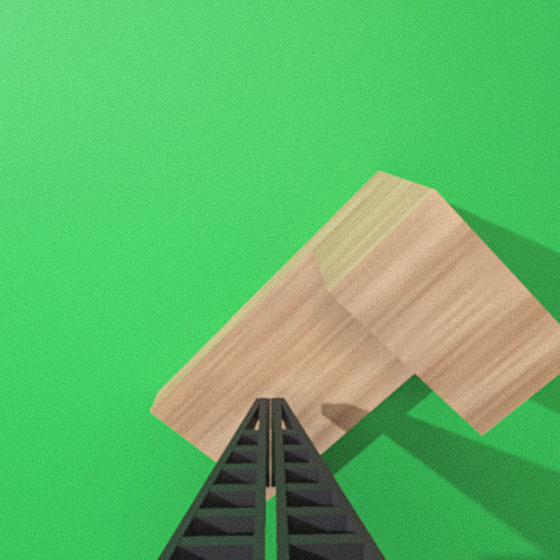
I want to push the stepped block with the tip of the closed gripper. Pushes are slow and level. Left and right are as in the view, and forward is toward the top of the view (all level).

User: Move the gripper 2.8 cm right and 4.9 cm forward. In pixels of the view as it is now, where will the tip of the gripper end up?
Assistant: (375, 241)

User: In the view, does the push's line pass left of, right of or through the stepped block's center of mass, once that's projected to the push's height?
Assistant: Left of it

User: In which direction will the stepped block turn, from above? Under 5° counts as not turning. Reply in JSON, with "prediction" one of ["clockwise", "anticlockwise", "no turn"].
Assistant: {"prediction": "clockwise"}

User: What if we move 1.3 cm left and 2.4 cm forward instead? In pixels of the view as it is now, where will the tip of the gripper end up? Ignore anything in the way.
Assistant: (222, 330)
